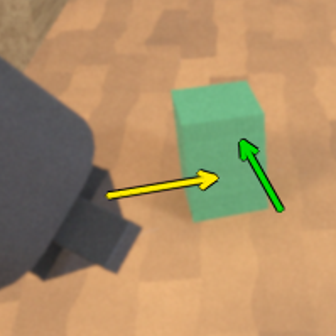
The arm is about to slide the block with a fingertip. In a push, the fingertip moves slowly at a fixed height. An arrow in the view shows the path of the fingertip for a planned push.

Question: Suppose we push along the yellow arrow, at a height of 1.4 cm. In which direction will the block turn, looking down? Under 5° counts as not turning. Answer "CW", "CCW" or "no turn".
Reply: no turn
